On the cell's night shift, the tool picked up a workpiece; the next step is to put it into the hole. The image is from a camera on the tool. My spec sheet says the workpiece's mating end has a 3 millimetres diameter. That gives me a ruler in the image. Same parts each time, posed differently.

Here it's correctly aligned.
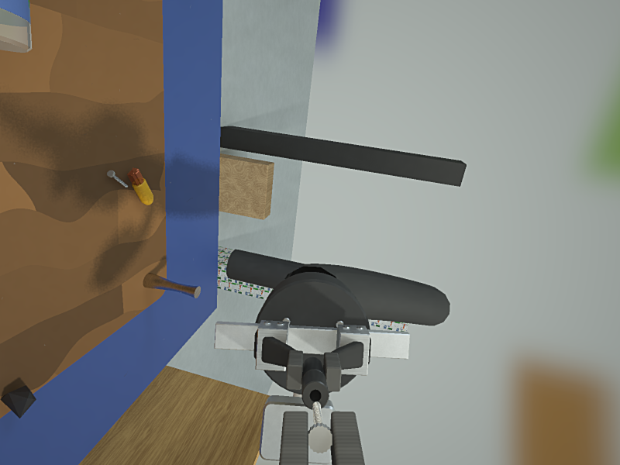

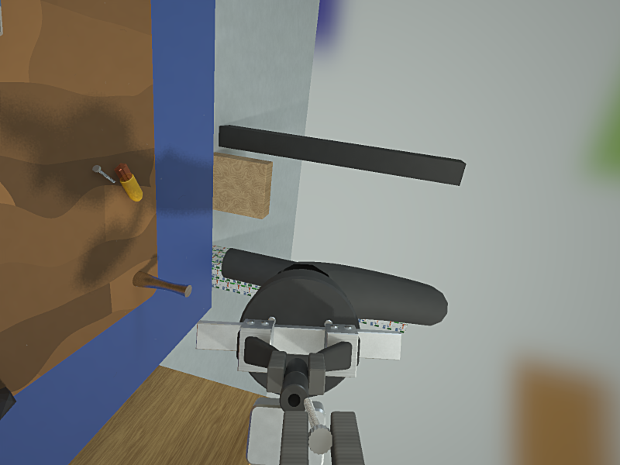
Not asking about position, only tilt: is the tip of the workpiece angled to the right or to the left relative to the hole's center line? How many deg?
7° left
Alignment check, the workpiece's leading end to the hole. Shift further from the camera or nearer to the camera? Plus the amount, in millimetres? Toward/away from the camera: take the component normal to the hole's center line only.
0.0 mm

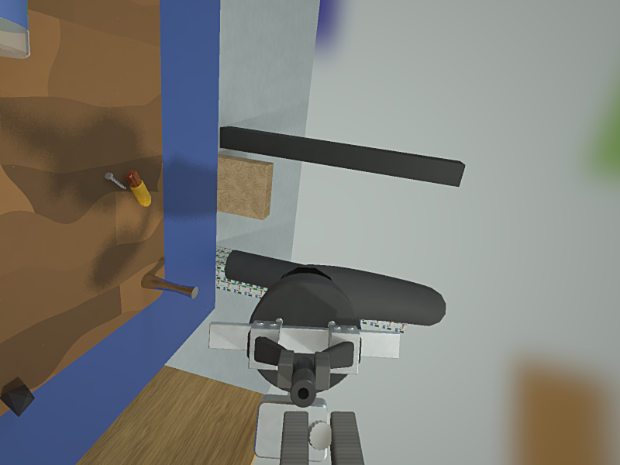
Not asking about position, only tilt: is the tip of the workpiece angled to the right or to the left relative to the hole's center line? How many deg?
19° left
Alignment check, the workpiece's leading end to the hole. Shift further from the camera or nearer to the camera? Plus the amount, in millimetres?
1.5 mm nearer

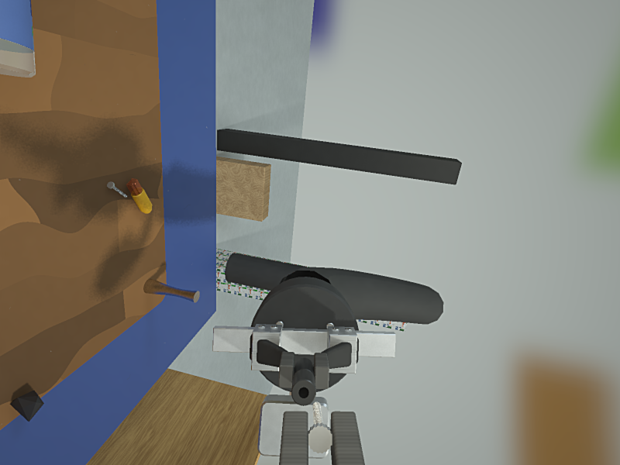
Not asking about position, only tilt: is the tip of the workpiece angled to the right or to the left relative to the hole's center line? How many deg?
0°
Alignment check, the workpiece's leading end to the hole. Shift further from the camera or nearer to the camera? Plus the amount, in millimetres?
2.8 mm further

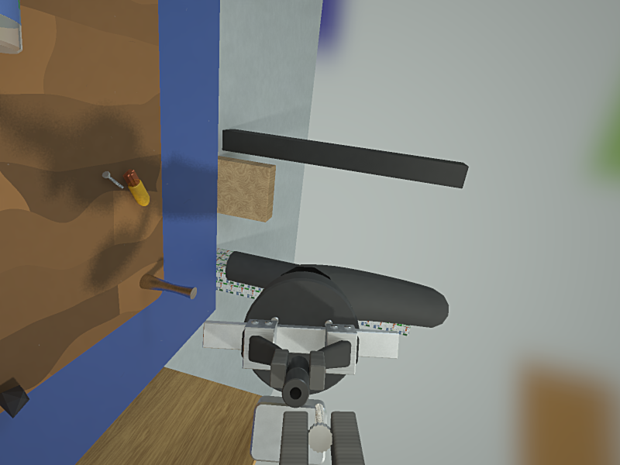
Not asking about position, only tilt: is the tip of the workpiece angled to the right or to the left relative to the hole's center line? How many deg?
1° right
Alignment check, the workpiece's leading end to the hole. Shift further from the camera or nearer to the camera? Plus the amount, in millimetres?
1.8 mm nearer

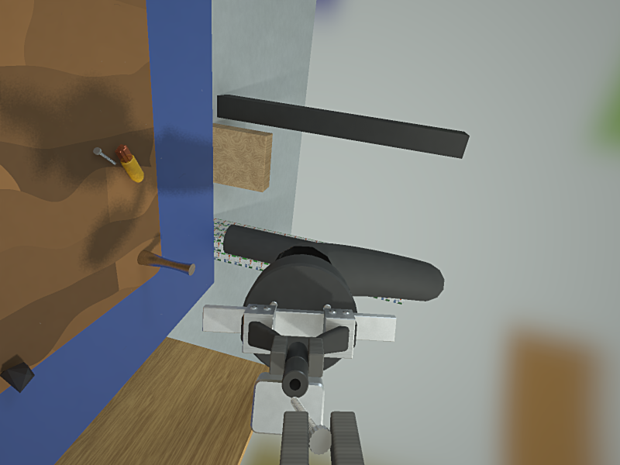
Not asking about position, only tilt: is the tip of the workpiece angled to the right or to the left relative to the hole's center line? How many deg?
18° left
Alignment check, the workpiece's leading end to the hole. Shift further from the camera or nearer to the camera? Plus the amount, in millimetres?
0.5 mm nearer

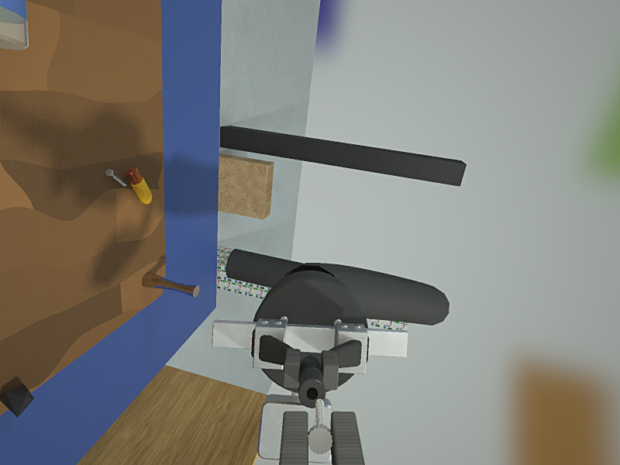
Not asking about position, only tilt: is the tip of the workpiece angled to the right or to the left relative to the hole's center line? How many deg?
3° right
